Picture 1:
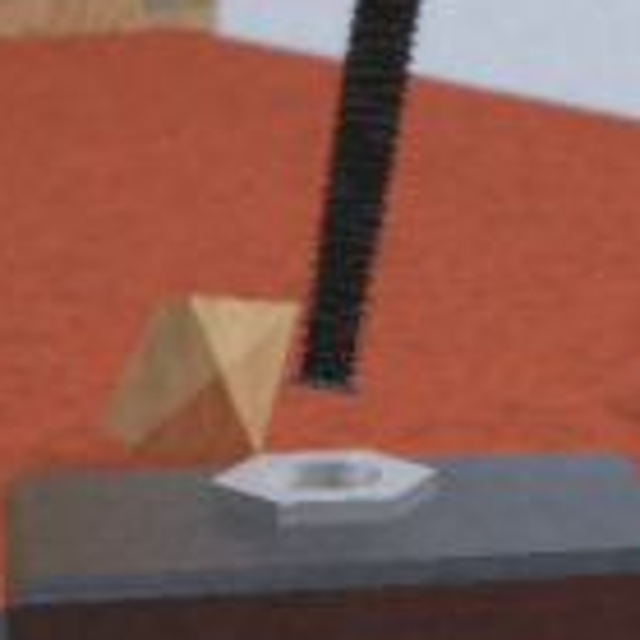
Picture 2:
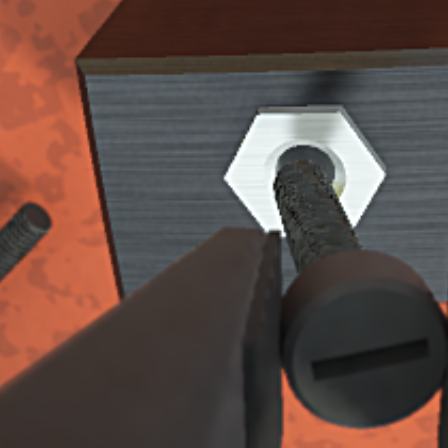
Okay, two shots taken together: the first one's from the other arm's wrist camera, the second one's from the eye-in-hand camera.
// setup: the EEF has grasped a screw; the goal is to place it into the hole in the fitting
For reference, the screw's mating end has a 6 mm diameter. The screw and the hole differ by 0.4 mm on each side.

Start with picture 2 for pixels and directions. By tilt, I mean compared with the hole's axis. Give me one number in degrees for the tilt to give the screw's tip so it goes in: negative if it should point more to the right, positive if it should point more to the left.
-9°

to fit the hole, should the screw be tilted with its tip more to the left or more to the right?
right

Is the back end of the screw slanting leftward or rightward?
It slants rightward.

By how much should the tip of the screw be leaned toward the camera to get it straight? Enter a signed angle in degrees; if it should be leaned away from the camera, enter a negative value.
15°

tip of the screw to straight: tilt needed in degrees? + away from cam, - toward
-15°

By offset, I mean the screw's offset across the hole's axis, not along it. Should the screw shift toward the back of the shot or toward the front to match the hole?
Toward the back

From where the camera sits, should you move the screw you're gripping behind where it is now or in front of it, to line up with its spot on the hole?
Behind
